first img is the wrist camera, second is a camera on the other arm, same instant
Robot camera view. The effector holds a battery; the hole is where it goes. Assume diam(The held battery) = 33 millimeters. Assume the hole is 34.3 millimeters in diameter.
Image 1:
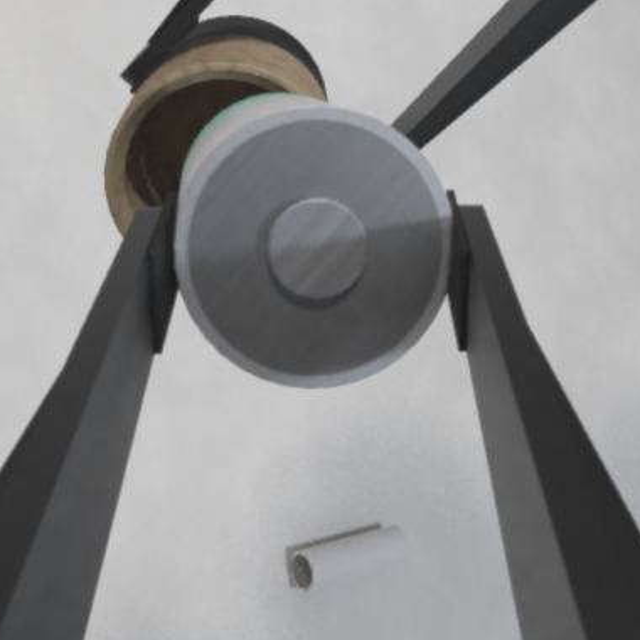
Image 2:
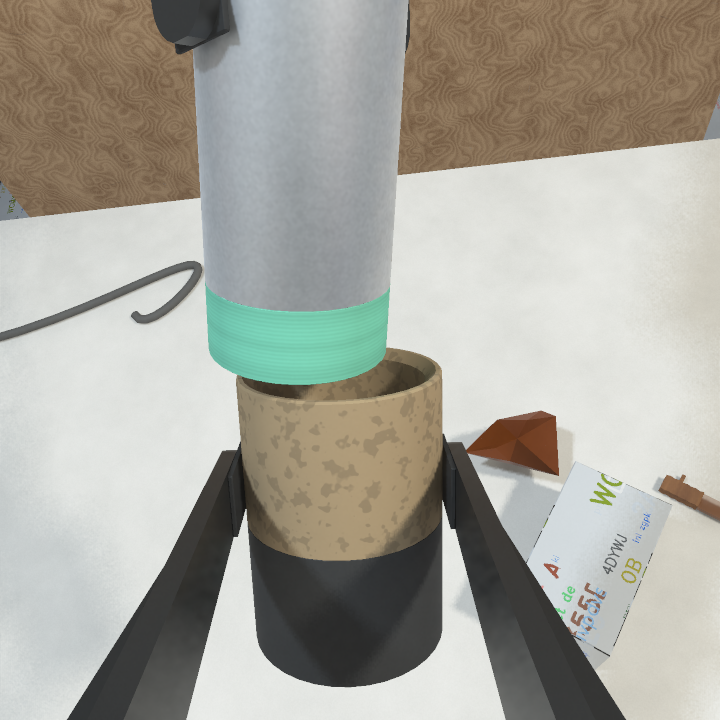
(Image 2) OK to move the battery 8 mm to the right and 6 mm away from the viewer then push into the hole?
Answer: No. Swing the battery's tail end 4° to the left and 10° away from the viewer, pivoting on its tip. Then make that move, and guide it straight in.
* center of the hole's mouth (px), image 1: (223, 179)
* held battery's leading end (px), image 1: (279, 191)
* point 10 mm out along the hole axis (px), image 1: (220, 195)
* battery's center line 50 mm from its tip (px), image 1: (307, 234)
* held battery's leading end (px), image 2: (298, 346)
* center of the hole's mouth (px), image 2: (339, 369)
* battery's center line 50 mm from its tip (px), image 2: (300, 56)
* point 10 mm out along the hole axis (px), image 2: (337, 320)
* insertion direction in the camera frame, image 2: [0.03, 0.96, 0.26]
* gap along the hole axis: 7 mm
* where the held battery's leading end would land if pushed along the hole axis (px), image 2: (300, 380)
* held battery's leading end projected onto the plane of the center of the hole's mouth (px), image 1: (279, 180)

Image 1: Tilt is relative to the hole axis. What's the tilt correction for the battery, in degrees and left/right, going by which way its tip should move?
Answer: 3° right

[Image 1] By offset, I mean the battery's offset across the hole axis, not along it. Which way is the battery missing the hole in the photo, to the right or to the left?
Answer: It's missing it to the right.
